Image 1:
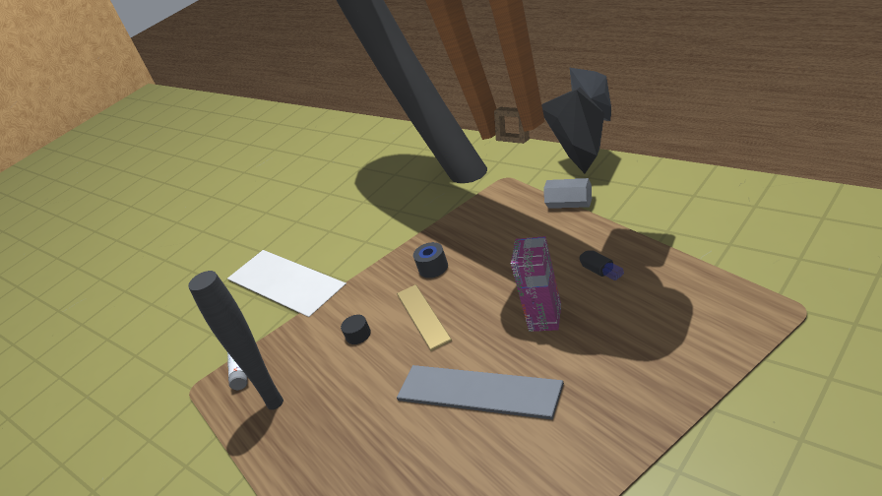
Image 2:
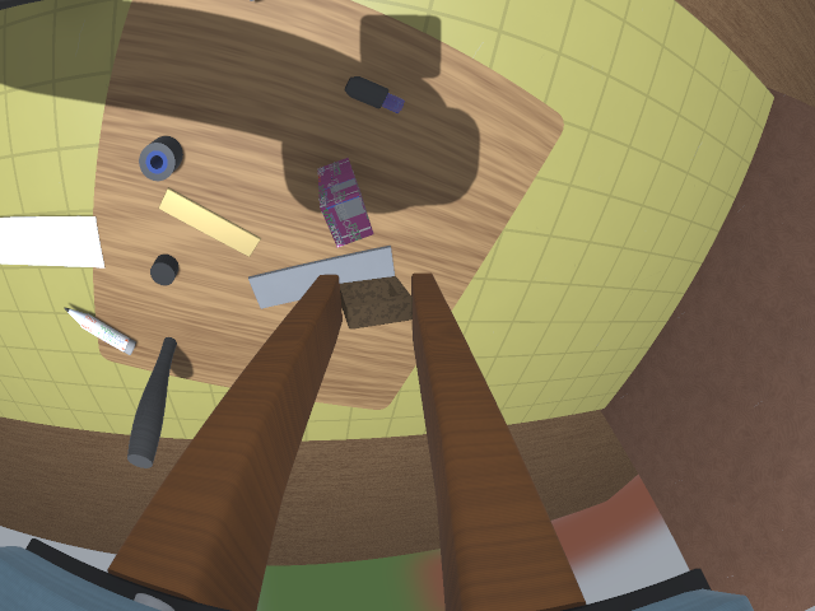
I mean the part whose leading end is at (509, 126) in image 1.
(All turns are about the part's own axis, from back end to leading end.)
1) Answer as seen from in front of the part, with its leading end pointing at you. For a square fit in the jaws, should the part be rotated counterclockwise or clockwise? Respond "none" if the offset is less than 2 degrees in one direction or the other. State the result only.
counterclockwise
